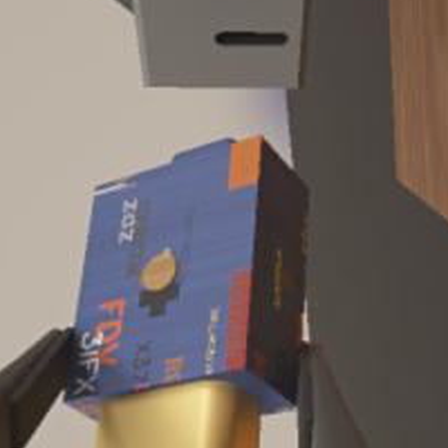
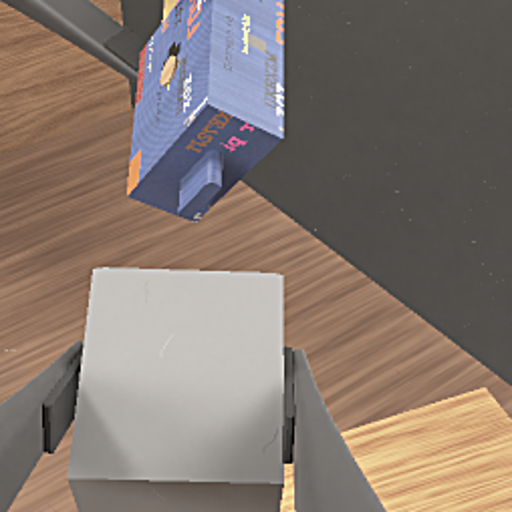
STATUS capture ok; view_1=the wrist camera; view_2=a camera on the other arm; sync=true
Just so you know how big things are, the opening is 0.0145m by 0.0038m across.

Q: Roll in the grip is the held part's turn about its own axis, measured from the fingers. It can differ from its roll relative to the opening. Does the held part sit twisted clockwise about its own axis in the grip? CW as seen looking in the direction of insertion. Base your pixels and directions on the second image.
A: No
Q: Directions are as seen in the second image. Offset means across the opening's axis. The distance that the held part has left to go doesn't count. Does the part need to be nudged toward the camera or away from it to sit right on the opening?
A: Away from it
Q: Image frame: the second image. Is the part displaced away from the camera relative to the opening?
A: No
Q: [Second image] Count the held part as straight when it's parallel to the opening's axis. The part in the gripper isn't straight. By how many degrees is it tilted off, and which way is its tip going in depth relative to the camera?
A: 4°, tip away from the camera
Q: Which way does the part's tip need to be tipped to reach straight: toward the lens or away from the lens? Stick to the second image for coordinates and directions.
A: Toward the lens, by 4°.
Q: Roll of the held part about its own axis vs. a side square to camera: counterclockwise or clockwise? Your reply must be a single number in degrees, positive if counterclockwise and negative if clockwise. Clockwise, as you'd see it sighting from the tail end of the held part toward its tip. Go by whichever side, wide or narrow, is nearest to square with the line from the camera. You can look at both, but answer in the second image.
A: 28
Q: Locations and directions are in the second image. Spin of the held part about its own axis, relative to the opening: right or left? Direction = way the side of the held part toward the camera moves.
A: Right
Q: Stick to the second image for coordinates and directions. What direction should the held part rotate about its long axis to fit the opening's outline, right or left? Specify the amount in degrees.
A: 31° left
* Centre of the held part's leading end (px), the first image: (205, 150)
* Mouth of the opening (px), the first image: (251, 38)
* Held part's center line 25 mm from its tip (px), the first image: (193, 268)
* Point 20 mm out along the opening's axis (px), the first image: (251, 121)
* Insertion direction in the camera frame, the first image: [-0.01, -0.90, 0.43]
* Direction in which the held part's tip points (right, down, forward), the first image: [0.06, -0.90, 0.43]
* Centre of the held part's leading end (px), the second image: (199, 200)
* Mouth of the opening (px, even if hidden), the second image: (194, 332)
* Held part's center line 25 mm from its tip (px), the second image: (204, 107)
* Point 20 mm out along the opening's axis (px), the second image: (199, 252)
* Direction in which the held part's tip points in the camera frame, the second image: [-0.01, 0.89, -0.45]
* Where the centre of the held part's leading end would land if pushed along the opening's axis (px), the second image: (193, 308)
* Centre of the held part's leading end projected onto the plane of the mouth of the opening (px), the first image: (207, 38)
